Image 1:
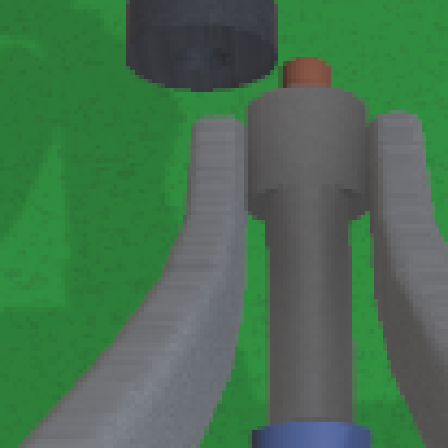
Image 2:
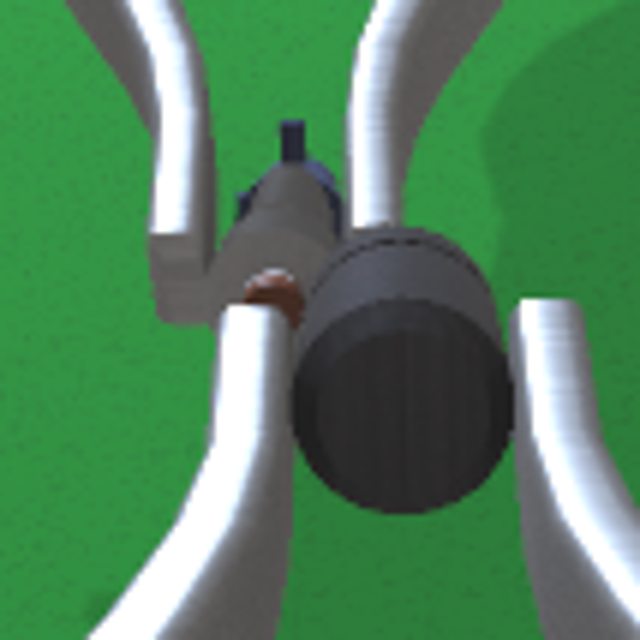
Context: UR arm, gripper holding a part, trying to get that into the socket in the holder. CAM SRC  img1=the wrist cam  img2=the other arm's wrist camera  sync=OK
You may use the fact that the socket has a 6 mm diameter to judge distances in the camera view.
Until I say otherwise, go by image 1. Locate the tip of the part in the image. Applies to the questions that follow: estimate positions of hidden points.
(305, 67)

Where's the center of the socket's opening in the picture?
(201, 59)

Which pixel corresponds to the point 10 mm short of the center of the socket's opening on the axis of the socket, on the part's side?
(201, 145)

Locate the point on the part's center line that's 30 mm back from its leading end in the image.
(310, 343)

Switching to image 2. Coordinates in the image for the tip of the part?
(272, 312)

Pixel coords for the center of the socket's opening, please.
(400, 320)

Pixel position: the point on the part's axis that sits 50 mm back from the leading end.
(295, 211)

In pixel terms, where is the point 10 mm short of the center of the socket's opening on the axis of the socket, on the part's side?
(399, 295)

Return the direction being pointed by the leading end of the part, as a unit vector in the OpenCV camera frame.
[-0.06, 0.30, -0.95]

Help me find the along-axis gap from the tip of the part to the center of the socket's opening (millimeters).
1.6 mm

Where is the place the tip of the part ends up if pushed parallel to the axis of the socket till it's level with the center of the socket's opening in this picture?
(271, 316)

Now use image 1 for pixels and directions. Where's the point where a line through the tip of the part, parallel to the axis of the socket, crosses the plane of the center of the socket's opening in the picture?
(304, 53)

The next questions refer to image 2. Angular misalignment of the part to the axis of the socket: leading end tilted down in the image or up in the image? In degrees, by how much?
0 deg

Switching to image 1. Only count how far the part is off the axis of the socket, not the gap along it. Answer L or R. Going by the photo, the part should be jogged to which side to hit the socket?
L
